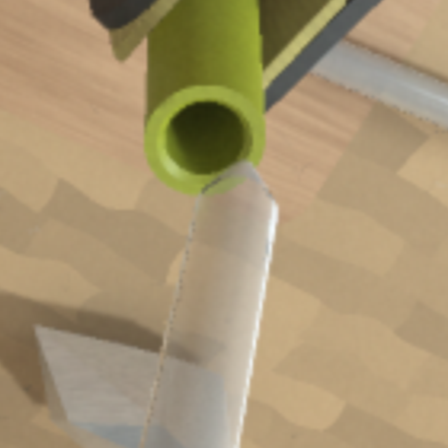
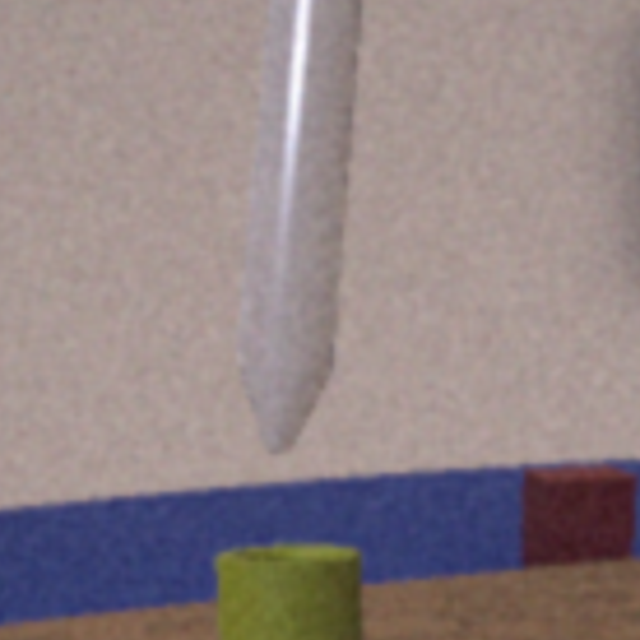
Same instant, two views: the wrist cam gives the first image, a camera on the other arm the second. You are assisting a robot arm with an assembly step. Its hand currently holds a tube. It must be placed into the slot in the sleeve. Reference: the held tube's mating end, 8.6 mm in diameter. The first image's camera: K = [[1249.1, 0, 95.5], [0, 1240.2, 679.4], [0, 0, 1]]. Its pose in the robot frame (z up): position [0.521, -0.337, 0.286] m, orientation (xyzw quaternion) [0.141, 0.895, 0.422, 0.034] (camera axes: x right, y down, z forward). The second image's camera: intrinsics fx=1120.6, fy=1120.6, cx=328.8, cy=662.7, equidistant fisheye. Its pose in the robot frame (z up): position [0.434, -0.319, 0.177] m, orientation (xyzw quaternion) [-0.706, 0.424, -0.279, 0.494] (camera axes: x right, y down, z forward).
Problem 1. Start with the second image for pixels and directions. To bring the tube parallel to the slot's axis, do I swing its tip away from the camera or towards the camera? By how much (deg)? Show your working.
If it were straight, the tube would be seen about 88° from end-on
It's seen about 94° from end-on
Its tail end leans 94 - 88 = 6° away from the camera, so its tip points towards the camera
So: Away, 6°
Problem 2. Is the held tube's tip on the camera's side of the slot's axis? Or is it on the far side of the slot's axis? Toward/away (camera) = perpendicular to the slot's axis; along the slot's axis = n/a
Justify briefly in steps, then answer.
The second image: tip at [278, 451], slot at [288, 553]
The first image: tip at [244, 169], slot at [204, 142]
Let g be the gap along the axis, d the offset away from the second image's camera, and s the offset to the right in the second image
s ≈ -0.7 mm
In the second image it looks 9.2 mm out along the axis: 0.99 g + 0.12 d = 9.2
In the first image it looks 4.2 mm across the axis (right is positive): -0.73 d - 0.69 s = 4.2
Solving: g = 9.9 mm, d = -5.1 mm
So: Camera's side
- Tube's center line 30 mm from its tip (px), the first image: [207, 355]
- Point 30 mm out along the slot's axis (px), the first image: [206, 316]
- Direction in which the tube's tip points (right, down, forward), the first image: [0.18, -0.81, 0.55]
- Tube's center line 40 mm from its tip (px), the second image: [312, 37]
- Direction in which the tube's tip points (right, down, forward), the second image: [-0.08, 0.99, 0.12]
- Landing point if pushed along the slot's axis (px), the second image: [281, 560]
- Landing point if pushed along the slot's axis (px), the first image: [242, 116]
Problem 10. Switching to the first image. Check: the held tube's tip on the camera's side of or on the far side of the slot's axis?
Camera's side
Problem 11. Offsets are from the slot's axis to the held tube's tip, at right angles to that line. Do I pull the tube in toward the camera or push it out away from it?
Push it out away from the camera, 2.9 mm.
